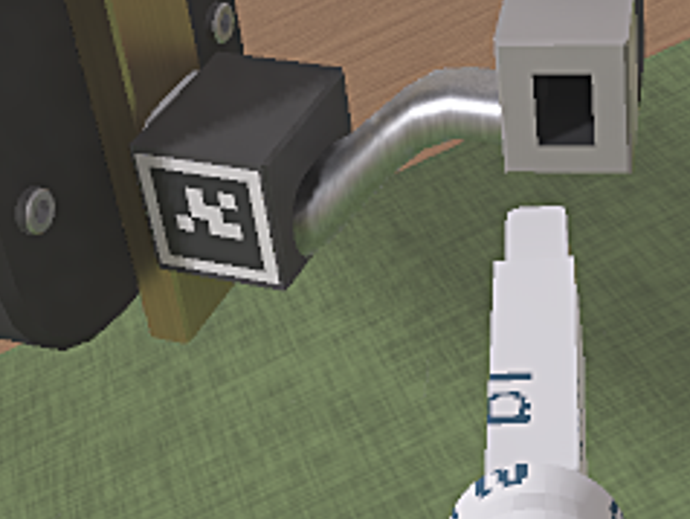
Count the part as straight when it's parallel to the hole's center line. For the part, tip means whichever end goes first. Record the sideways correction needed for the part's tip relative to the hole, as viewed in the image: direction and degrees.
Right, 5.7°
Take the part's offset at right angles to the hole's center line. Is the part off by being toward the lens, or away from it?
Toward the lens, 1.3 mm.
